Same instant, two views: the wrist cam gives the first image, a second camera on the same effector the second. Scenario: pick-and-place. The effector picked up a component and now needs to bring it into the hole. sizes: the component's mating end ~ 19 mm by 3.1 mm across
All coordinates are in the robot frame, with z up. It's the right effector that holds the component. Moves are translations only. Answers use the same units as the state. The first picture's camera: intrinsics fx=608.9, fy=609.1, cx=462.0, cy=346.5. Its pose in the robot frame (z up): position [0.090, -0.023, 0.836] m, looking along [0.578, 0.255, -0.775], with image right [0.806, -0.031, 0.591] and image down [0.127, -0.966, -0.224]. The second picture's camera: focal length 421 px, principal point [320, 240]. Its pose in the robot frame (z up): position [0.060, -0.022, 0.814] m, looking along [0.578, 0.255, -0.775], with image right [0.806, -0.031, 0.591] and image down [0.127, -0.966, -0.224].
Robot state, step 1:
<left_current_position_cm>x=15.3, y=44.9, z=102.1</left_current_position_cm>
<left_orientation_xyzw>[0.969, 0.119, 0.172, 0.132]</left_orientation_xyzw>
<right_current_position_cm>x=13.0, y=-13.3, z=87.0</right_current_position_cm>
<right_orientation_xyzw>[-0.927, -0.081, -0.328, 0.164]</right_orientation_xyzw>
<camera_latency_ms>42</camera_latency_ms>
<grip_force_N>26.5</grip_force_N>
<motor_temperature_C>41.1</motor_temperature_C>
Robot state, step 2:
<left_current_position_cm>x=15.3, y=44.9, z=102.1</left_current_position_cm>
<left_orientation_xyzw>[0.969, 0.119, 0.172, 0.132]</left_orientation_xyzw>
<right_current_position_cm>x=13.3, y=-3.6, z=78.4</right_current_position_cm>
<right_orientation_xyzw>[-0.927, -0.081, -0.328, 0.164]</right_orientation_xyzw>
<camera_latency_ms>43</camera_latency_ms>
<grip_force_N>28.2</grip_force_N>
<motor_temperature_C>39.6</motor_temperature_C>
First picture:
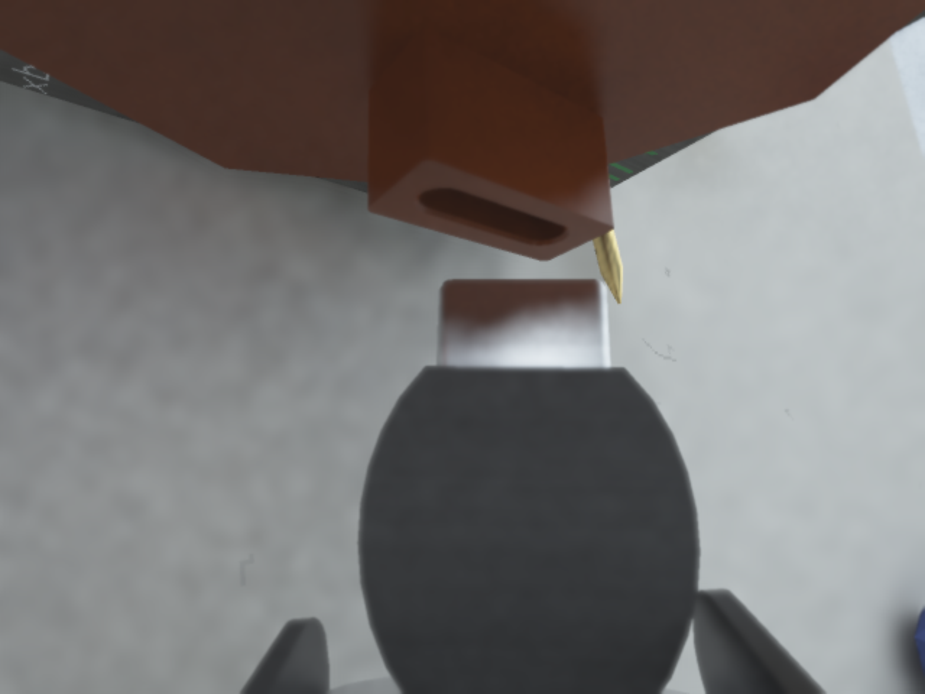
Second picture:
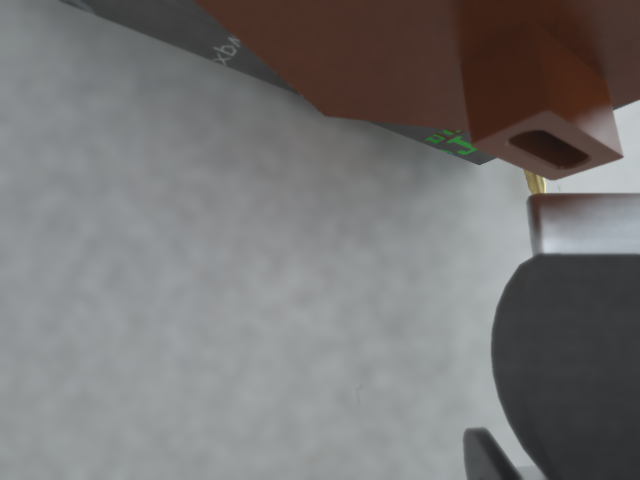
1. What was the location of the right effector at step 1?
x=13.0, y=-13.3, z=87.0

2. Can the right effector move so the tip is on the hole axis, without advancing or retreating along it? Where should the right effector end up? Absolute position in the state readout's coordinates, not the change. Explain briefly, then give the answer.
Now at x=13.3, y=-3.6, z=78.4
Move by x=0.0, y=0.0, z=-0.4
x: 13.3 + 0.0 = 13.3
y: -3.6 + 0.0 = -3.6
z: 78.4 - 0.4 = 78.0
So: x=13.3, y=-3.6, z=78.0
